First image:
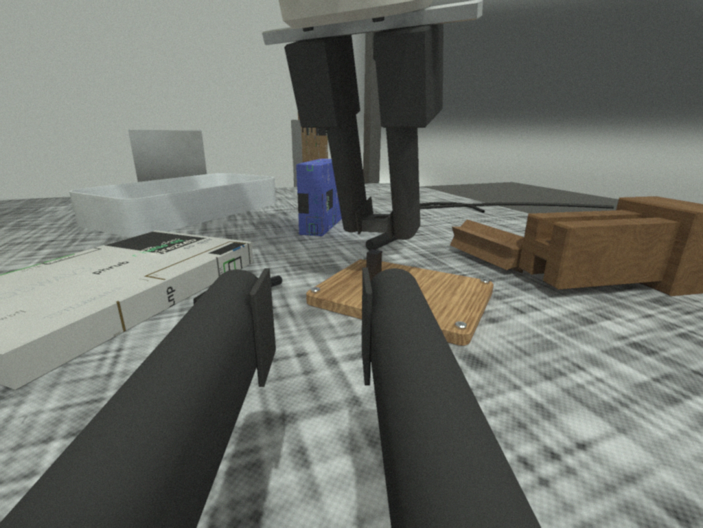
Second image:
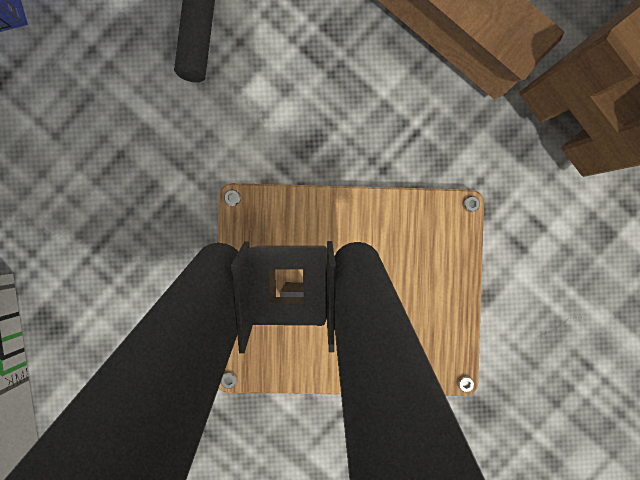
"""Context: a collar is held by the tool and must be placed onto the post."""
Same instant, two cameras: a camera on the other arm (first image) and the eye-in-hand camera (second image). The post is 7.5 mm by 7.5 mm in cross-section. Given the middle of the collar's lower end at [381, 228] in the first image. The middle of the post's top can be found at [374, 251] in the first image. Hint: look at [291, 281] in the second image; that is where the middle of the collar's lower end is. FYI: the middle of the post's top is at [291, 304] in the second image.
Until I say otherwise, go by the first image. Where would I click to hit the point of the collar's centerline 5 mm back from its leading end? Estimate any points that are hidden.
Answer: [381, 221]
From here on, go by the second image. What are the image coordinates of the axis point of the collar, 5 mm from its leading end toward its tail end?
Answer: [288, 284]
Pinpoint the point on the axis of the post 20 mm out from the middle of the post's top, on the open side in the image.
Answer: [286, 320]
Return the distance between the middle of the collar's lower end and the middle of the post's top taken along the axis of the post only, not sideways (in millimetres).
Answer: 13
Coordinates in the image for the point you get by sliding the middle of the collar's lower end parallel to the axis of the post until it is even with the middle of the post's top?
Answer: [294, 275]
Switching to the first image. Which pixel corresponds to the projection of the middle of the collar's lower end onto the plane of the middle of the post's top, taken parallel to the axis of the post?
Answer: [380, 248]
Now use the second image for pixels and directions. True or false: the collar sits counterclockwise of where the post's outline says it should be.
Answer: True.
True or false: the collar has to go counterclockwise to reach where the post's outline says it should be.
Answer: False.
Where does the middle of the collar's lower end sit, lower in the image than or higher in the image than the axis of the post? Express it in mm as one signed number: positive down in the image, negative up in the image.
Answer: -9
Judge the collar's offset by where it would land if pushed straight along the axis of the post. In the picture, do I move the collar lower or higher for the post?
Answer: Move it lower in the picture.
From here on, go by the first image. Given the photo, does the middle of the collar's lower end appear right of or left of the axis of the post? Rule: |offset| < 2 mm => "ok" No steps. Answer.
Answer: right
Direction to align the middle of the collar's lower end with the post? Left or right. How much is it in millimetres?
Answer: 4 mm left
